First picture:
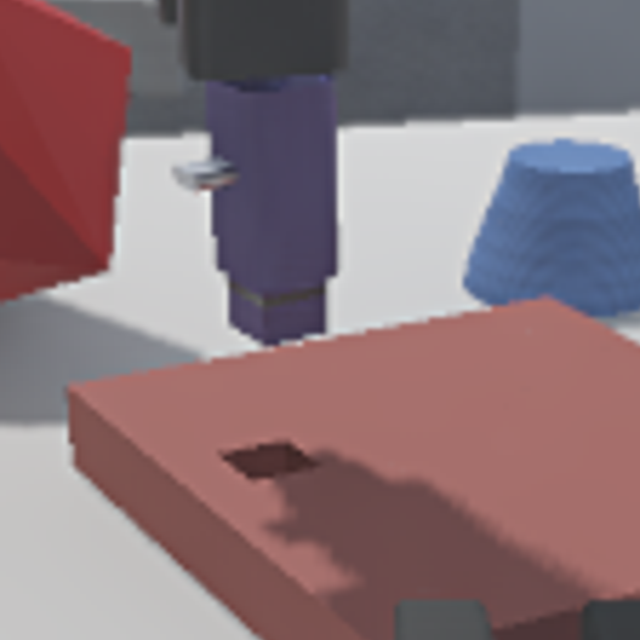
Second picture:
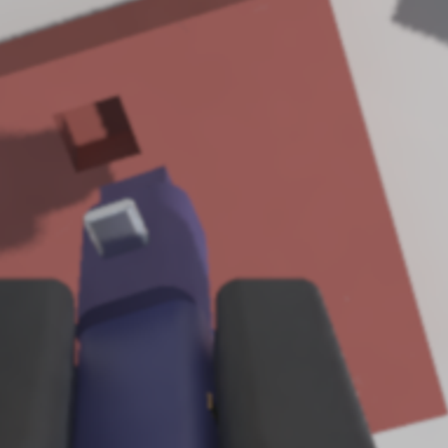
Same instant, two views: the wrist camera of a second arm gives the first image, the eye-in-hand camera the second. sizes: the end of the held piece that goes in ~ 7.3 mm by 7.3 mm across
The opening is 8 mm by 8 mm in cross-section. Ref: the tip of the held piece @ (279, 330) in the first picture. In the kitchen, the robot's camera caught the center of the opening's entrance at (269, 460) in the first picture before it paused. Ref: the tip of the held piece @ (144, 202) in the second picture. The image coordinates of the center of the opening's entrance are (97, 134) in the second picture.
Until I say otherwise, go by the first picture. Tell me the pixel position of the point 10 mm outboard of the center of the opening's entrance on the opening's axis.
(268, 365)

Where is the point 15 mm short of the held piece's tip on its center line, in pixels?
(273, 181)

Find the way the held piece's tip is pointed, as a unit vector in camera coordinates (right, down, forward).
[0.02, 0.86, 0.50]

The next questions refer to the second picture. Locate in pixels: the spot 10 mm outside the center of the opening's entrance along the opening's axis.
(95, 179)

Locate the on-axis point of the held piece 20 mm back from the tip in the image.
(144, 308)

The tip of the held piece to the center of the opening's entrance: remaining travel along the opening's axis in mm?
11.6 mm

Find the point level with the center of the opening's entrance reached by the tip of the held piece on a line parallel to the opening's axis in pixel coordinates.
(143, 149)

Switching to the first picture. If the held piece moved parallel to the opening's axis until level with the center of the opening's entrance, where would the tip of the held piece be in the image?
(280, 439)

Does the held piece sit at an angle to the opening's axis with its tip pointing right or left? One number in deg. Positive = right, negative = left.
1

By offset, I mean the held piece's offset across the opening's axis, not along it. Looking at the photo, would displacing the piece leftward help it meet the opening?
Yes

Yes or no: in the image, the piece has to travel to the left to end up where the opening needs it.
Yes

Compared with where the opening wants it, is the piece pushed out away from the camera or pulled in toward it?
Pushed out

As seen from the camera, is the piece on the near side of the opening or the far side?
far

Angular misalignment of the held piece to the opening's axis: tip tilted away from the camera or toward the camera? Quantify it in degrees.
1° away

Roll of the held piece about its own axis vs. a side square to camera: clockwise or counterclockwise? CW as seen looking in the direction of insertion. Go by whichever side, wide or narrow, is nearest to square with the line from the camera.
Counterclockwise

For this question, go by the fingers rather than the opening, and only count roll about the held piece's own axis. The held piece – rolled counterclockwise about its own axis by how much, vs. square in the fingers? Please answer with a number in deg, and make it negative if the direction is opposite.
21
